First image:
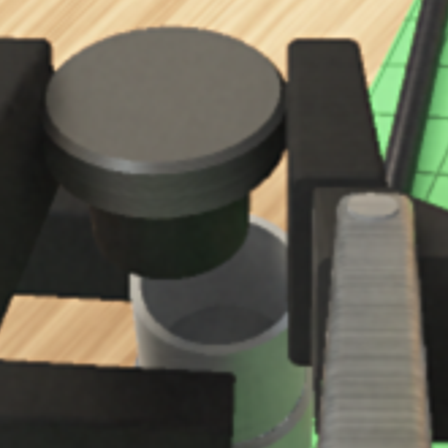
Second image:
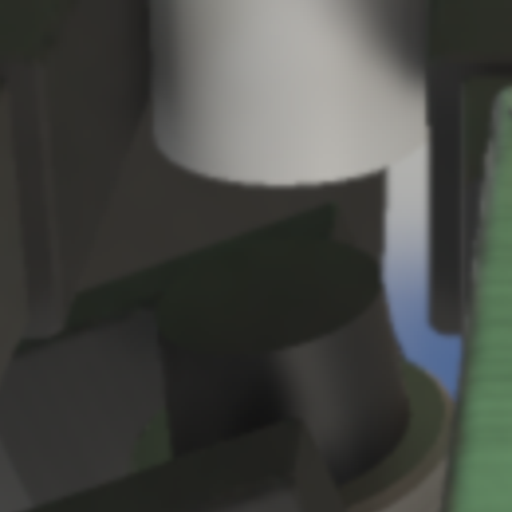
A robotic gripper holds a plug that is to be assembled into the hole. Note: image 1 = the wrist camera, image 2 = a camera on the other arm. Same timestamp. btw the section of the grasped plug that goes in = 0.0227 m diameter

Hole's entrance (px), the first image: [219, 278]
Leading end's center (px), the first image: [171, 224]
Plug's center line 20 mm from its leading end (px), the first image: [165, 107]
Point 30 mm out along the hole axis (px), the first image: [212, 132]
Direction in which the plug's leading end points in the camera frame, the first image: [0.00, 0.85, 0.53]
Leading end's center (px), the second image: [269, 293]
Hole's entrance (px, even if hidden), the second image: [294, 125]
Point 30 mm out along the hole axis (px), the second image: [301, 406]
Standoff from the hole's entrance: 14.3 mm
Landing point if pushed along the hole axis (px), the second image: [265, 151]
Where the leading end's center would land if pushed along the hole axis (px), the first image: [177, 289]
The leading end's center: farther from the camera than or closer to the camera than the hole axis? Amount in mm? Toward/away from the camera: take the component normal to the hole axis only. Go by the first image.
Closer, 1.4 mm
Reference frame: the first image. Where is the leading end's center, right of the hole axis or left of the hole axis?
Left
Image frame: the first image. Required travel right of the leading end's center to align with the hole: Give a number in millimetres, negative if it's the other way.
6.2
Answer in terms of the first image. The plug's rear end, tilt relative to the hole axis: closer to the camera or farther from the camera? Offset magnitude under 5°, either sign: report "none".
Farther
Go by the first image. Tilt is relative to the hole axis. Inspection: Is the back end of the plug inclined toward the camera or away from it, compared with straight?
The back end is inclined 7° away from the camera.
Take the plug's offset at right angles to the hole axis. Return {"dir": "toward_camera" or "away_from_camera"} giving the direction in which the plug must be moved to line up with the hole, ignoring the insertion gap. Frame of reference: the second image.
{"dir": "away_from_camera"}
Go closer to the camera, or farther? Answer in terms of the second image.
Farther.
